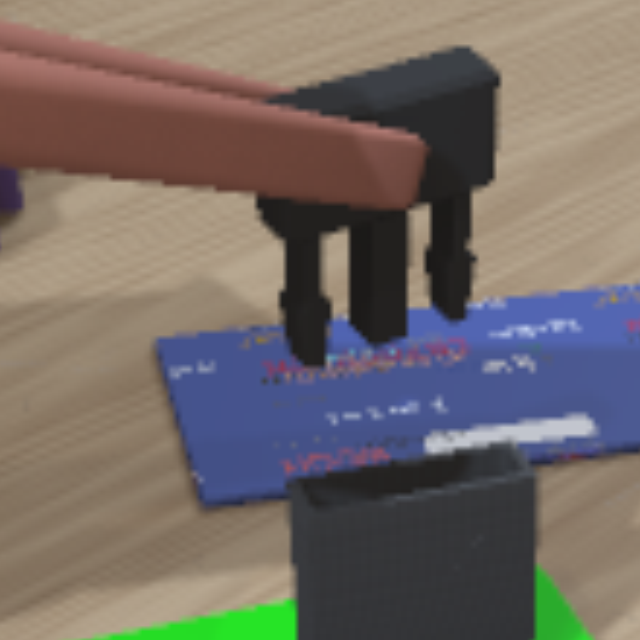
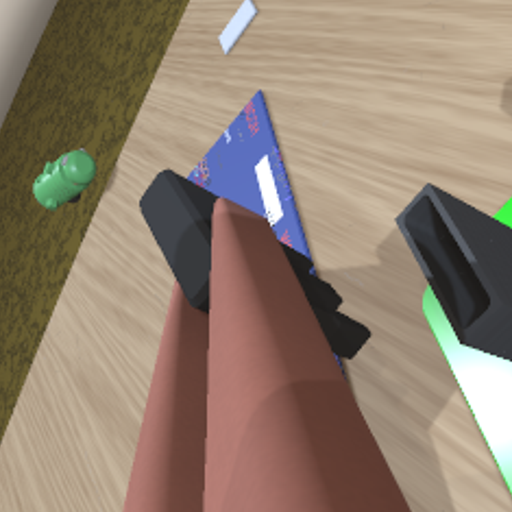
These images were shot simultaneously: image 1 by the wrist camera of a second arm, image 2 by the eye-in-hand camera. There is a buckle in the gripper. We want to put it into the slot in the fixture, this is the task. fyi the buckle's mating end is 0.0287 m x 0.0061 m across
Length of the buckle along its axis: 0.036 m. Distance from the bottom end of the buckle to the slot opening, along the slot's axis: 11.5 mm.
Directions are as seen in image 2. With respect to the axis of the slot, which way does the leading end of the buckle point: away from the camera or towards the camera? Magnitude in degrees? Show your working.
If it were straight, the buckle would be seen about 52° from end-on
It's seen about 48° from end-on
Its back end leans 52 - 48 = 4° towards the camera, so its leading end points away from the camera
Answer: 4° away
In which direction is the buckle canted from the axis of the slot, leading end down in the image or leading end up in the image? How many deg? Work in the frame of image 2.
5° down
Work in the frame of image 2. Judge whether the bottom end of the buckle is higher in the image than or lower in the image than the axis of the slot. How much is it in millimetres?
15.7 mm lower
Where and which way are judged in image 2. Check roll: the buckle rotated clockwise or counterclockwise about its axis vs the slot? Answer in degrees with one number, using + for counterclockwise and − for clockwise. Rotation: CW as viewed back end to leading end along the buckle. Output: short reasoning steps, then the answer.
Across its leading end, its midline runs from (318, 318) to (338, 292)
Matched to the slot, that would run from (316, 315) to (339, 295)
So it's rolled about 13° counterclockwise
Answer: 13
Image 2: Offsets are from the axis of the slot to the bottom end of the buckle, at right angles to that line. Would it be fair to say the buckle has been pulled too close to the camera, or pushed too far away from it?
pushed
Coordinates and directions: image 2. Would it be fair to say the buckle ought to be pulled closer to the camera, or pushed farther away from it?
pulled
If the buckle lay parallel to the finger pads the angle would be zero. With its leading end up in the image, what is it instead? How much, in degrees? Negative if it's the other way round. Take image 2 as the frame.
-9
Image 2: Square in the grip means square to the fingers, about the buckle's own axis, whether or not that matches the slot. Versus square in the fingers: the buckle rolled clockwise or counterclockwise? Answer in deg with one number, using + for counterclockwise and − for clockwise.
0
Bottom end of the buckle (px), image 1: (379, 333)
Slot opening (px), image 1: (412, 477)
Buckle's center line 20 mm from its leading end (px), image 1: (378, 200)
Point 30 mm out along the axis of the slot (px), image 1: (408, 267)
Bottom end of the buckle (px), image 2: (328, 305)
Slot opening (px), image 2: (443, 258)
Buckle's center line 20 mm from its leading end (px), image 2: (248, 266)
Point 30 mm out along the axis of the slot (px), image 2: (319, 201)
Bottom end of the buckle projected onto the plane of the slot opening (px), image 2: (372, 321)
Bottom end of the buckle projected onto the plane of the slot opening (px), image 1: (381, 408)
